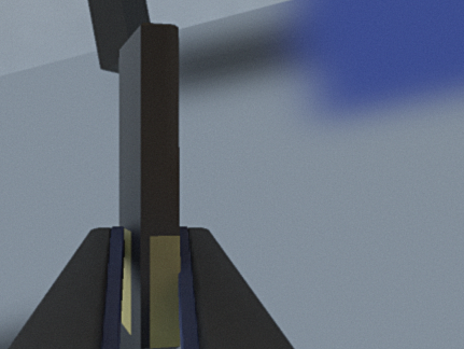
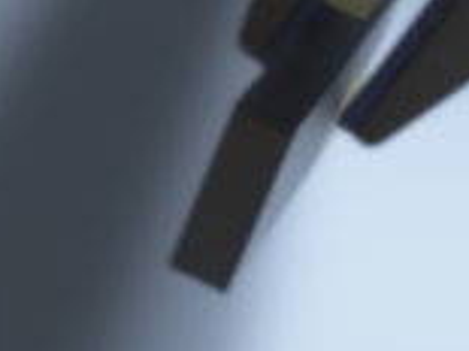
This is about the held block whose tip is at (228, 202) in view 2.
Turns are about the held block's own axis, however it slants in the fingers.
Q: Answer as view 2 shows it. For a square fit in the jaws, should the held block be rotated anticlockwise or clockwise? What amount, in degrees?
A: Clockwise, 14°
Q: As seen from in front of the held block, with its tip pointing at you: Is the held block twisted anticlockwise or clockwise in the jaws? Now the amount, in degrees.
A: Anticlockwise, 14°
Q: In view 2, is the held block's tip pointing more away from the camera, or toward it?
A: Toward
